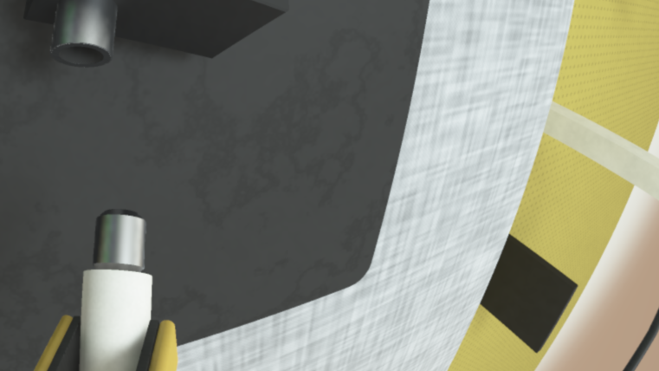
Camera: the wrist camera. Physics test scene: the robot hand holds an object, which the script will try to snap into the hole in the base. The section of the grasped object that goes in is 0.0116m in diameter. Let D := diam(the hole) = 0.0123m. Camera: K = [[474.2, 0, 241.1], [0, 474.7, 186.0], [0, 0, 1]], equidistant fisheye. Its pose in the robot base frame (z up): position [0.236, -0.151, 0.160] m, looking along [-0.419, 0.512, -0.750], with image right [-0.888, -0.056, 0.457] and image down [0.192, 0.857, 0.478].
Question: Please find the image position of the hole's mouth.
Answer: (81, 55)

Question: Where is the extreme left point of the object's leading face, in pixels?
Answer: (104, 211)

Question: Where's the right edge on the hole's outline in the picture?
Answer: (103, 57)

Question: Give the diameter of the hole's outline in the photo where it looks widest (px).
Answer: 45 px

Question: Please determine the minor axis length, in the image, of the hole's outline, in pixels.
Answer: 18 px

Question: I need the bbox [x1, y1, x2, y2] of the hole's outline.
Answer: [59, 46, 103, 64]

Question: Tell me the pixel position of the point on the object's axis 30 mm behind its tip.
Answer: (114, 346)

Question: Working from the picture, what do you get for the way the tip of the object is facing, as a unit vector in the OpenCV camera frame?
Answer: [0.00, -0.95, 0.31]

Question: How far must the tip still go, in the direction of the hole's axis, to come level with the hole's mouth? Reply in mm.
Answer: 42 mm

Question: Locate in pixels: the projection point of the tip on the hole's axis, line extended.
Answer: (69, 215)

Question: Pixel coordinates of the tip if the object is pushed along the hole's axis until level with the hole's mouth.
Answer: (131, 41)

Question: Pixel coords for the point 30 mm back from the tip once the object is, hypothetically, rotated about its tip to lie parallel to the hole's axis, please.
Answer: (121, 344)

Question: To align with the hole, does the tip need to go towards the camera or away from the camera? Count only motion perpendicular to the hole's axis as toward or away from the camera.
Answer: Away

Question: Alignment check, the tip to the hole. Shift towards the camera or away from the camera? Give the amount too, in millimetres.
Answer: Away, 12 mm

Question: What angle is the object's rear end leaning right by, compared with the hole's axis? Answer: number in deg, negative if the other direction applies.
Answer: -3.3

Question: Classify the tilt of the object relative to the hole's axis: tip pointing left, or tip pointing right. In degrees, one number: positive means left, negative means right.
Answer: -3.3

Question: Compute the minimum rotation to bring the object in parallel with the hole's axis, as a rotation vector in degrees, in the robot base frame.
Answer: [-9, -1, 5]

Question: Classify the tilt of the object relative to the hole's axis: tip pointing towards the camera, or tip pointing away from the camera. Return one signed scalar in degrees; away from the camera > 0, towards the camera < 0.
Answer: +9.6

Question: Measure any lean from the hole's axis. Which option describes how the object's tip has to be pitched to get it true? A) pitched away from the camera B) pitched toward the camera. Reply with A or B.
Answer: B

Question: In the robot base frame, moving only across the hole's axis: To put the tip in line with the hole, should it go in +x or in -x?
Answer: +x

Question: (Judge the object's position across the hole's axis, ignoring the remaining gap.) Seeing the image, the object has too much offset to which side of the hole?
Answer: The right

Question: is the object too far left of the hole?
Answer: no

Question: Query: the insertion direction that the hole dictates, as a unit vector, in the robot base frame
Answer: [-0.25, -0.78, -0.58]
